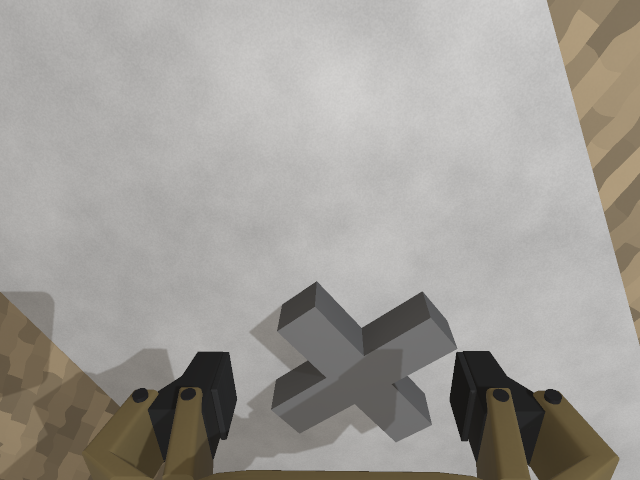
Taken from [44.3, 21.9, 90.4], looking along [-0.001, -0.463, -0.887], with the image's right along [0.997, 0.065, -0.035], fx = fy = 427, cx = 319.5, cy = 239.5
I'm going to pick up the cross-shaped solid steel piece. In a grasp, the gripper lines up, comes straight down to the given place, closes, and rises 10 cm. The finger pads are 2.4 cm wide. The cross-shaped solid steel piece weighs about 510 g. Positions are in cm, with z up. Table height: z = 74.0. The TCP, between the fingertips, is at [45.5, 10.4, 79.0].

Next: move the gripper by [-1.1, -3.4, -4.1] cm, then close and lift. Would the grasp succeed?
No.

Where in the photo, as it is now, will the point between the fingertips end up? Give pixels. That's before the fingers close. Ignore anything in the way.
[312, 364]

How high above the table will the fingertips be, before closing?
0.9 cm

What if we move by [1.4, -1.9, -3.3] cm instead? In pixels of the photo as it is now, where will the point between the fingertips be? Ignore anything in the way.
[368, 355]

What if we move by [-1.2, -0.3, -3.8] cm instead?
[313, 314]
